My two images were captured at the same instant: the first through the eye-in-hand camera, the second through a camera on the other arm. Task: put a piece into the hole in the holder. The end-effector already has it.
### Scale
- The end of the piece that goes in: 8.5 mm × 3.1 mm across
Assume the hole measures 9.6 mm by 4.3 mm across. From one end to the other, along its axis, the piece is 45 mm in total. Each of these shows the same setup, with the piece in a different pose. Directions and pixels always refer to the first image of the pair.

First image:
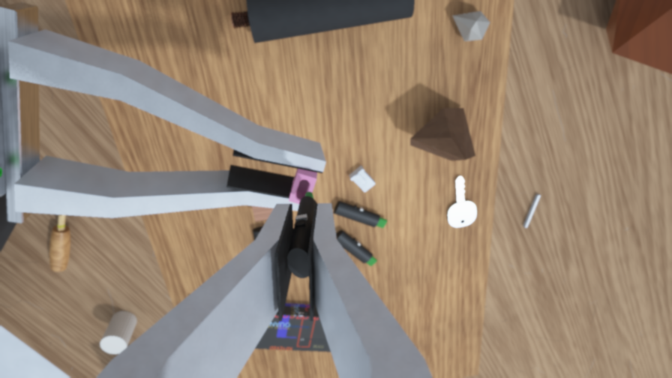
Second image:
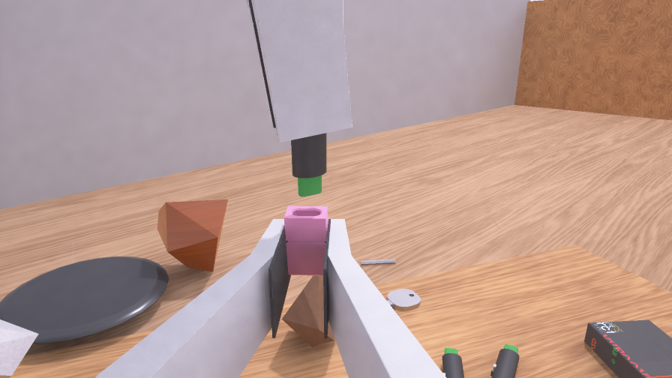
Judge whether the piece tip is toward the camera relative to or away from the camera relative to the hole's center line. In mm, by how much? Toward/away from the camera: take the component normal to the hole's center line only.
2 mm away
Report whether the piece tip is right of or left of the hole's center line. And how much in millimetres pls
4 mm right
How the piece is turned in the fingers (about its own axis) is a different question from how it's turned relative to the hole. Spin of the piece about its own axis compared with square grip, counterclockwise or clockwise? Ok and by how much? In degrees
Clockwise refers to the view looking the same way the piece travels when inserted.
10.9° counterclockwise
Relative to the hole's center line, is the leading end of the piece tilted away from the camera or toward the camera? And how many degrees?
1.3° toward

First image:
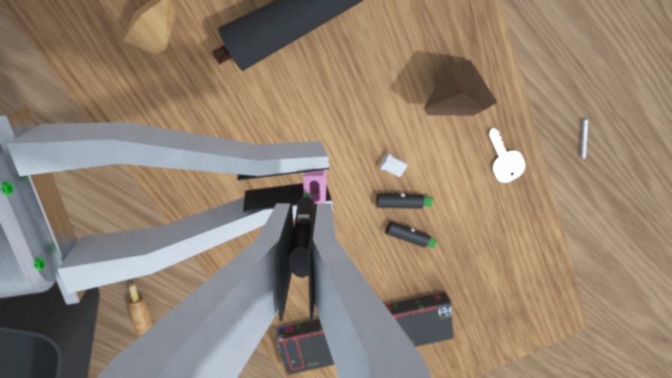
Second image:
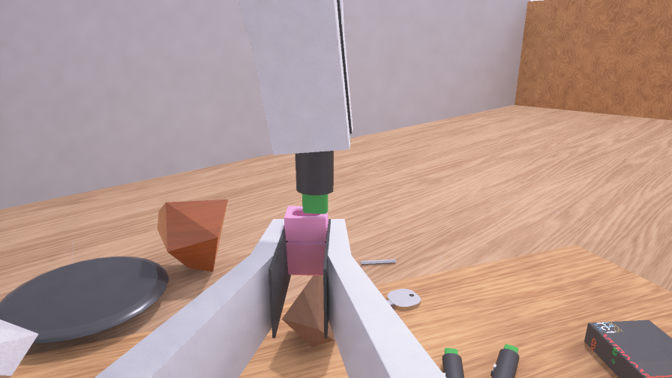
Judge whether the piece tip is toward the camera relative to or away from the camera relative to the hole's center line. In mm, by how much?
4 mm away
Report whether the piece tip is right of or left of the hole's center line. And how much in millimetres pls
2 mm left
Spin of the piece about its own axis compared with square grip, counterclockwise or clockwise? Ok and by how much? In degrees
0.0°
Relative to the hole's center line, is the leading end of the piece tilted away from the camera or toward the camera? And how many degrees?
0.8° toward

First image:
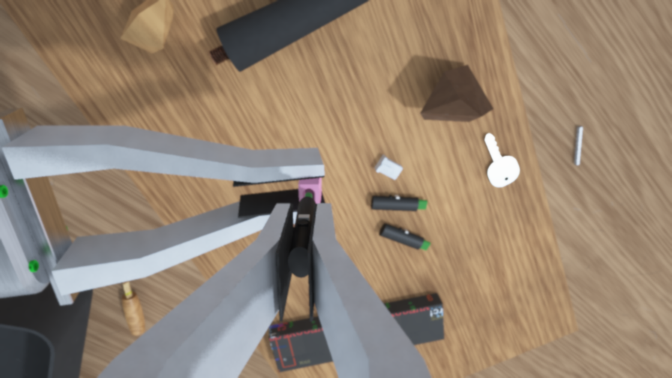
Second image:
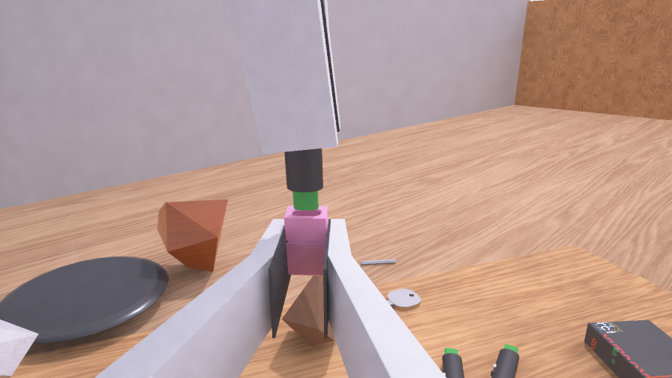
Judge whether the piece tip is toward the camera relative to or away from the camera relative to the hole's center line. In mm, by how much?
0 mm
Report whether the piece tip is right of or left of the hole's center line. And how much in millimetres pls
0 mm
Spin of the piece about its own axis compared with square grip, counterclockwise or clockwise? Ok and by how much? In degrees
0.0°
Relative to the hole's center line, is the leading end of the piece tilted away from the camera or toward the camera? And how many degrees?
0.0°
